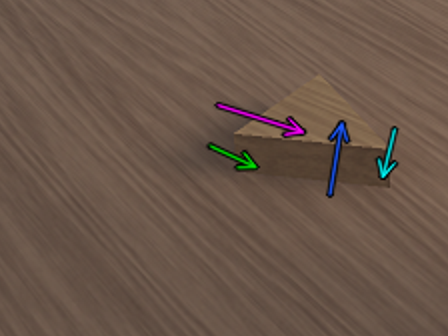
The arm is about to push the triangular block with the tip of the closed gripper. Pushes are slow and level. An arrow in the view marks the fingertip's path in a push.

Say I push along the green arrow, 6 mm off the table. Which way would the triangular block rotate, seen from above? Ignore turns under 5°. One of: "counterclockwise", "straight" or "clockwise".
counterclockwise
